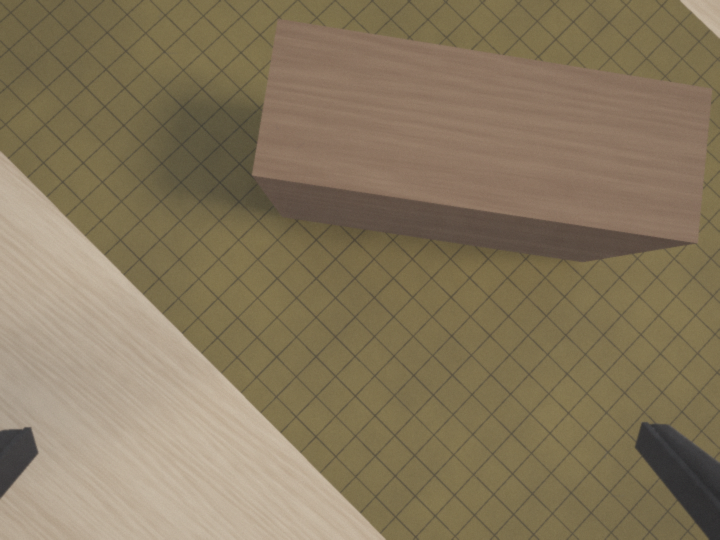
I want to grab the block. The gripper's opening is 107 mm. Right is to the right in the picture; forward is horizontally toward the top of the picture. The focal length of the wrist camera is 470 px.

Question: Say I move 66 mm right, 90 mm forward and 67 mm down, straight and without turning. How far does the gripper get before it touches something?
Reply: About 121 mm

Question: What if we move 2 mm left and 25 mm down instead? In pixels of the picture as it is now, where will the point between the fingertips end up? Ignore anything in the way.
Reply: (336, 405)

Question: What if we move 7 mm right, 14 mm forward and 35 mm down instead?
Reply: (369, 341)

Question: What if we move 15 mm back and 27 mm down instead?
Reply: (343, 469)

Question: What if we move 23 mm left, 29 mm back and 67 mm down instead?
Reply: (268, 470)
